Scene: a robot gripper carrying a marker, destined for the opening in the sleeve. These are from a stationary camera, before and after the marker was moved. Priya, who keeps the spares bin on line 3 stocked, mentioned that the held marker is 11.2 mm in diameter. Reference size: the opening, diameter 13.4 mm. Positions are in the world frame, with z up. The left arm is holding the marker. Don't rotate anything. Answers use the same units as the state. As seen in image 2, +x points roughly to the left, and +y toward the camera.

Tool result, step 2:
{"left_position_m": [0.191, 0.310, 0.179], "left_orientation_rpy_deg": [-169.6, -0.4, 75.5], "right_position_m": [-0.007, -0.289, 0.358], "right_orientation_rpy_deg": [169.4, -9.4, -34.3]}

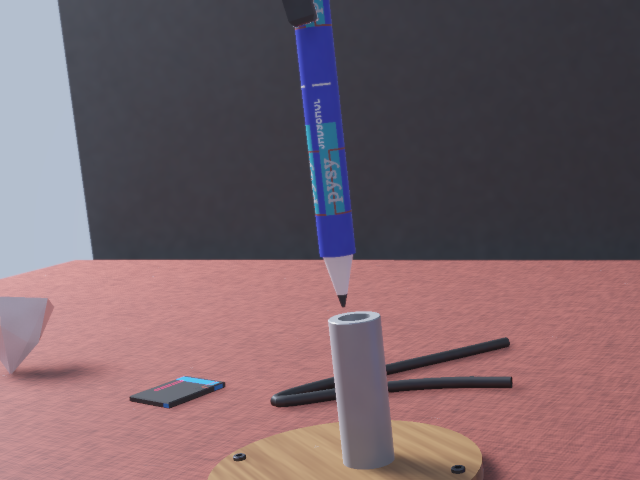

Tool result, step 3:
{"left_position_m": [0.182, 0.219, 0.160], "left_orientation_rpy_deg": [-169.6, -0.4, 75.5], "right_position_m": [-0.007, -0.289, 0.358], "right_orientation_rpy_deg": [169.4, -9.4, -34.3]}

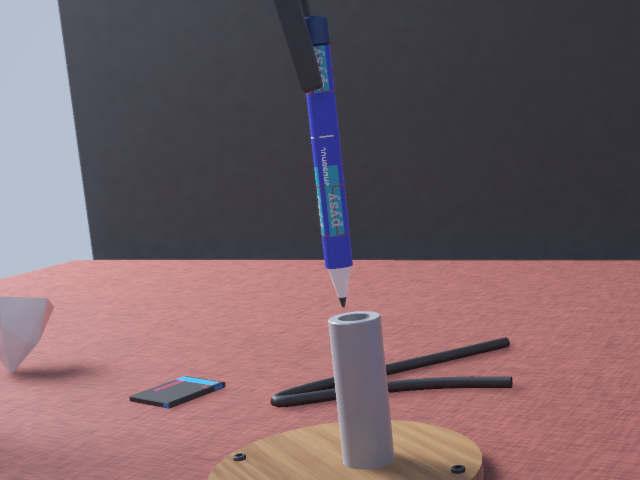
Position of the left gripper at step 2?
[0.191, 0.310, 0.179]
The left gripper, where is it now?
[0.182, 0.219, 0.160]
